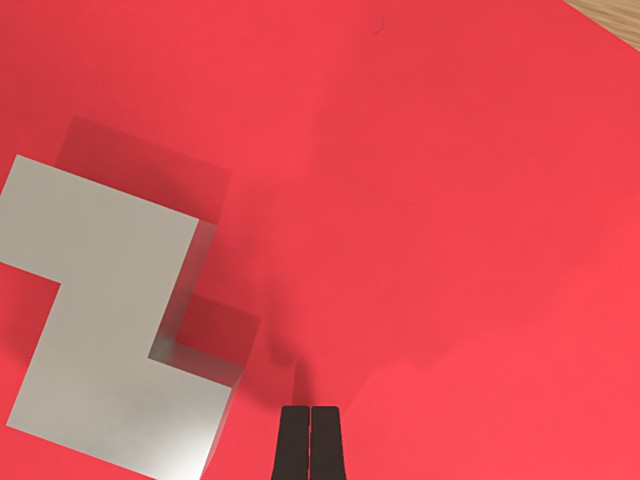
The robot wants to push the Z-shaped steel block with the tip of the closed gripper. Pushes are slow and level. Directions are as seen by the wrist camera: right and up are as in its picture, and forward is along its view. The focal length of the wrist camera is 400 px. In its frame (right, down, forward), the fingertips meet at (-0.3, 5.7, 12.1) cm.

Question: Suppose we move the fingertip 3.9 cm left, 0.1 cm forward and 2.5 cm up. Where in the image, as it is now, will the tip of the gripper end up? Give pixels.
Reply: (183, 343)

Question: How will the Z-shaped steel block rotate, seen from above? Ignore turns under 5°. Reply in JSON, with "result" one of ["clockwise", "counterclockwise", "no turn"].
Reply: {"result": "no turn"}

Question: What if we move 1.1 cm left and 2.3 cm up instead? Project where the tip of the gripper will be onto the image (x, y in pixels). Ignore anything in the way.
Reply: (274, 352)

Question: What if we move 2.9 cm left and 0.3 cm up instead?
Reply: (215, 417)
